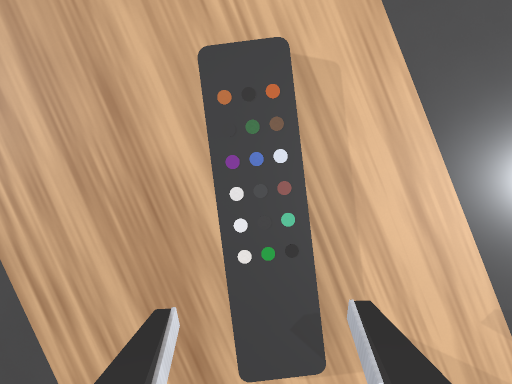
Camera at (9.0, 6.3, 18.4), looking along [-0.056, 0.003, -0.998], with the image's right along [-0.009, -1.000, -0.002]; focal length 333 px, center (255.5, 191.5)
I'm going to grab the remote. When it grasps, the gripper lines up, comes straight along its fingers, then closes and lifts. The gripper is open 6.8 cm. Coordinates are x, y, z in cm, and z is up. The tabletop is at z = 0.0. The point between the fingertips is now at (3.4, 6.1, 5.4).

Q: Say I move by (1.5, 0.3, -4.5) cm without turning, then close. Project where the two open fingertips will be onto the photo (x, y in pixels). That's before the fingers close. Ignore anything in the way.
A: (190, 252) and (318, 246)

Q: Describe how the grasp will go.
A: It's held firmly, and lifts cleanly.

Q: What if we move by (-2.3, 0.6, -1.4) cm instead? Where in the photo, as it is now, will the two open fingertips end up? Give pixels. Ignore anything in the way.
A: (172, 353) and (324, 346)

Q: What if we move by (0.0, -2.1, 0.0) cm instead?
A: (230, 315) and (400, 308)
